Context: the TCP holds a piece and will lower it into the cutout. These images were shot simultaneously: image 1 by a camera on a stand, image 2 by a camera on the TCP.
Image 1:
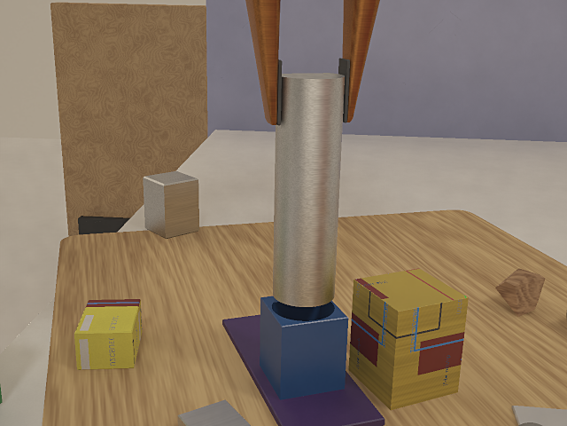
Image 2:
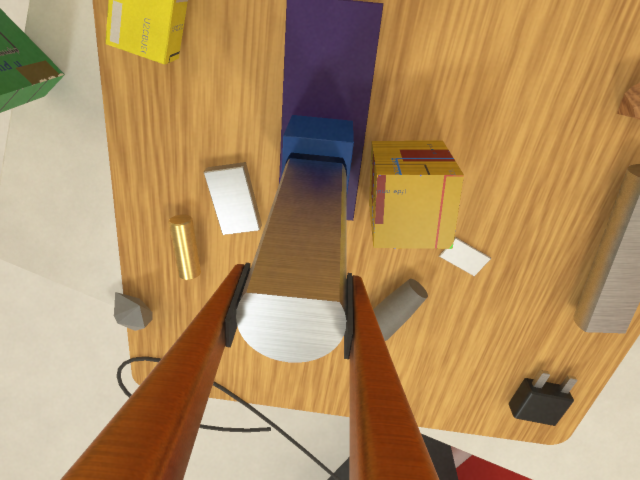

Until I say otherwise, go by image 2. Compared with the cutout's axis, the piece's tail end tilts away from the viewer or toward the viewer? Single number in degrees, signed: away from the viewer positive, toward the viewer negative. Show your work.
If it were straight, the piece would be seen about 22° from end-on
It's seen about 22° from end-on
Its tail end leans 22 - 22 = 0°
Answer: 0
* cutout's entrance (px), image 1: (303, 306)
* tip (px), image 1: (303, 293)
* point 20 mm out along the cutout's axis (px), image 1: (304, 270)
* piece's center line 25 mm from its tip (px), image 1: (305, 247)
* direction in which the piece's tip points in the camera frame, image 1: [-0.02, 0.95, 0.30]
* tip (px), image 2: (314, 177)
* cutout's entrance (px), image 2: (315, 172)
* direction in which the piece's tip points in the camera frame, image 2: [0.05, -0.50, 0.87]
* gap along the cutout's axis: 7.2 mm
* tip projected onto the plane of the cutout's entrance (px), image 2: (315, 172)
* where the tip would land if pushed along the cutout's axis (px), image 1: (303, 306)
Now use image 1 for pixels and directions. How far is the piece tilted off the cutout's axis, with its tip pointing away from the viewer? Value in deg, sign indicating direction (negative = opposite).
0
